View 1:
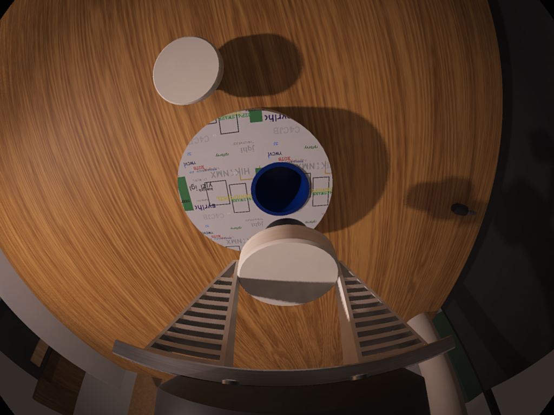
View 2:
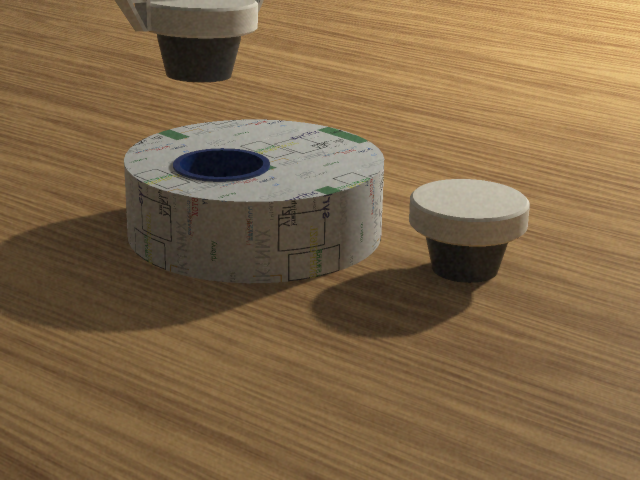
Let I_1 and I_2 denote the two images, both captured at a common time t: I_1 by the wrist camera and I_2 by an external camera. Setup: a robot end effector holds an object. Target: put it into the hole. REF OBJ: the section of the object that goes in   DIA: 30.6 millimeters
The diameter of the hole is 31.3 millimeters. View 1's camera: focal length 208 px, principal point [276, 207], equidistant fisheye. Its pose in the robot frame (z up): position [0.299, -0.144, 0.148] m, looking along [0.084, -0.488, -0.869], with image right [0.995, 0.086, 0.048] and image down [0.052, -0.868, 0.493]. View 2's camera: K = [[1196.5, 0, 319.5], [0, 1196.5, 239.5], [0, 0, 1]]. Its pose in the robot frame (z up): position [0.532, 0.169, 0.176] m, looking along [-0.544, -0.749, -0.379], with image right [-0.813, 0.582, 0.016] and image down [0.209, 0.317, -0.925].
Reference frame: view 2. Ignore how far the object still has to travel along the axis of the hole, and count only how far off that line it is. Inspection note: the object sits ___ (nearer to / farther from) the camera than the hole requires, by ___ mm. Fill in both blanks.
Farther from, 8.8 mm

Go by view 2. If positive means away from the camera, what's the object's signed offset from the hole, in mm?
+8.8 mm

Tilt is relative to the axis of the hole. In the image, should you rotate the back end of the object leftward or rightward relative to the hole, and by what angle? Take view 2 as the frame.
Leftward, 2°

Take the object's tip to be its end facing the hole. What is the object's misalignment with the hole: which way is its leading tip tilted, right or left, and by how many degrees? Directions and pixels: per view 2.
Left, 2 degrees

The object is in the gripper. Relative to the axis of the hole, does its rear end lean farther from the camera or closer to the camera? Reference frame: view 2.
farther
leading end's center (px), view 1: [286, 237]
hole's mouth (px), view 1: [280, 190]
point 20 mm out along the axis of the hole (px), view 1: [282, 206]
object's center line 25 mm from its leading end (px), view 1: [288, 274]
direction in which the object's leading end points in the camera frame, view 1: [0.00, -0.51, 0.86]
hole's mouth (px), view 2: [221, 163]
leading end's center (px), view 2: [198, 75]
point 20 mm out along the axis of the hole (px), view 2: [220, 111]
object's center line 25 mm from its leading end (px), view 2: [199, 7]
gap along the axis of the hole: 31.4 mm
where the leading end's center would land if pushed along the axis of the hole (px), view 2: [200, 156]
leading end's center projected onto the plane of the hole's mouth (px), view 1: [282, 207]

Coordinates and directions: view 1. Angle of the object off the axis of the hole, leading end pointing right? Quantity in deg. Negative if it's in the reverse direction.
3
